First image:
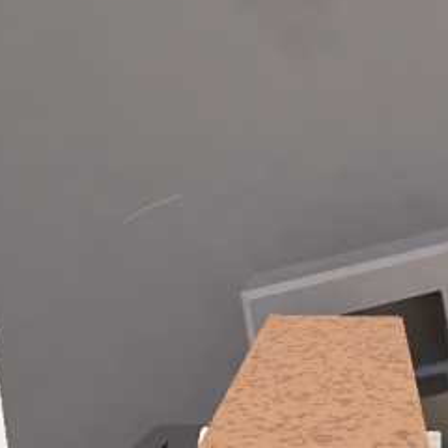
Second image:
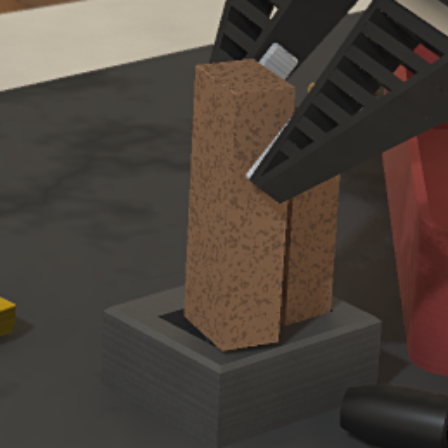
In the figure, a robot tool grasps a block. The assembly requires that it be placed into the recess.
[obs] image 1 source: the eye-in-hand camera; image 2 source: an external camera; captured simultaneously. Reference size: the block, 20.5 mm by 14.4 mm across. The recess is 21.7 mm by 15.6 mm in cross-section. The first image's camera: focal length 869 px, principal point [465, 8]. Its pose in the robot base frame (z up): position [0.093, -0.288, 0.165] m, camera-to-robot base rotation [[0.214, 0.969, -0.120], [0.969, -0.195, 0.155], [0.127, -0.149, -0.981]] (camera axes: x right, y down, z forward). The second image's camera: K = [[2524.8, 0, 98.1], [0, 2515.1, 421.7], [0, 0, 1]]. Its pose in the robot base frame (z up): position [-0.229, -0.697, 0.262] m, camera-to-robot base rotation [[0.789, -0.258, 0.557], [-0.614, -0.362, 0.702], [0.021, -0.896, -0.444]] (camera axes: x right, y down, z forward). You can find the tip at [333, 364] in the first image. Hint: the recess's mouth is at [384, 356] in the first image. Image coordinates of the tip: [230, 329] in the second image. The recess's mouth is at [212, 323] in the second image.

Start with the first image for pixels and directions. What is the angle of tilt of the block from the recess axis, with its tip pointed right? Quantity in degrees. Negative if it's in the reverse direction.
1
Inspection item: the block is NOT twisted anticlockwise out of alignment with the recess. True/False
True
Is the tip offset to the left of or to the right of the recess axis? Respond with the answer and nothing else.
left
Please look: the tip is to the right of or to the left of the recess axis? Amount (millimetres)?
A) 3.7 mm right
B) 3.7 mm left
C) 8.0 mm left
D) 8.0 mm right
C
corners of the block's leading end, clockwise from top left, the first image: [269, 314], [401, 316], [397, 413], [262, 413]
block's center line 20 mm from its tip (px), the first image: [327, 402]
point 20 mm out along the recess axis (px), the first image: [390, 392]
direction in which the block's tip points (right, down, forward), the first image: [-0.11, 0.15, 0.98]
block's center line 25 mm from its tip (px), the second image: [236, 229]
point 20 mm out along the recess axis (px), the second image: [215, 245]
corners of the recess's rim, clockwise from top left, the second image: [157, 316], [207, 301], [267, 331], [216, 347]
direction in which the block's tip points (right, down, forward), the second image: [-0.03, 0.89, 0.45]
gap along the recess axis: 1.8 mm
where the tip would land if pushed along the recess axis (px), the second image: [230, 336]
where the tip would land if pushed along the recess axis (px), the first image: [333, 361]
